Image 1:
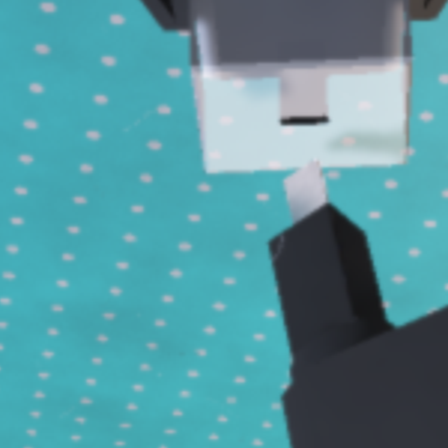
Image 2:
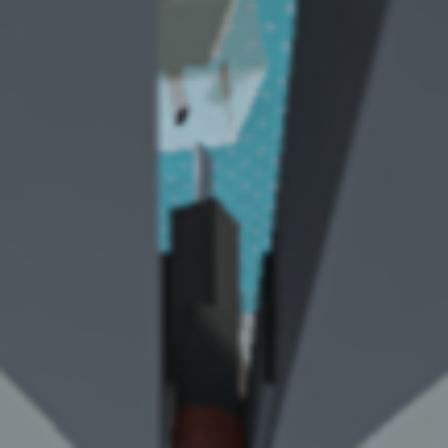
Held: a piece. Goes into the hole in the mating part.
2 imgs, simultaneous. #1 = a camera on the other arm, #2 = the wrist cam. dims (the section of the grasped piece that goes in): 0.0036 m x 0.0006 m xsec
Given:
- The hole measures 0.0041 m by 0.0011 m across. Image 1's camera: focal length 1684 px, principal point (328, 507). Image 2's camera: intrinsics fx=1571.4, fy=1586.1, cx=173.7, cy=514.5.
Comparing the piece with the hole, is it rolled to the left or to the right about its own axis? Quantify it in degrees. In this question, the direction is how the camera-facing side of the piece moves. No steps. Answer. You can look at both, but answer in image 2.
35° left
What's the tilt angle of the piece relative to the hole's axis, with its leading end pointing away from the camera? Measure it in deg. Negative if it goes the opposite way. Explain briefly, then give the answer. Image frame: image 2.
If it were straight, the piece would be seen about 68° from end-on
It's seen about 58° from end-on
Its tail end leans 68 - 58 = 10° nearer to the camera, so its leading end points further from the camera
So: 10
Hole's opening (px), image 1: (304, 120)
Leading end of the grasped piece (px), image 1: (301, 171)
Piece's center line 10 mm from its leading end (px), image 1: (321, 257)
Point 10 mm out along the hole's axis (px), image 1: (308, 222)
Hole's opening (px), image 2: (182, 116)
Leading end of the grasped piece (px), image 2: (203, 150)
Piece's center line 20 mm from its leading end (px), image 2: (205, 323)
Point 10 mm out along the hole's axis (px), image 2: (199, 205)
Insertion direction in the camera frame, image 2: [-0.18, -0.97, 0.17]
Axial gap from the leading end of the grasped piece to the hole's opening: 3.8 mm
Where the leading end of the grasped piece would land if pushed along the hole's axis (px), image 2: (197, 116)
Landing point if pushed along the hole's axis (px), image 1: (300, 133)
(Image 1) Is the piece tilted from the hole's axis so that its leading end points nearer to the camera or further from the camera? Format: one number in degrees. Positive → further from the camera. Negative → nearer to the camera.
11
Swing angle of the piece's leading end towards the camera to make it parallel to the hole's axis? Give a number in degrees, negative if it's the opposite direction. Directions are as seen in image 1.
11
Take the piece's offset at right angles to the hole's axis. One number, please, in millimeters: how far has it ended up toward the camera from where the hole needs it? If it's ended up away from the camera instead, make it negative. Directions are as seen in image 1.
-1.7 mm
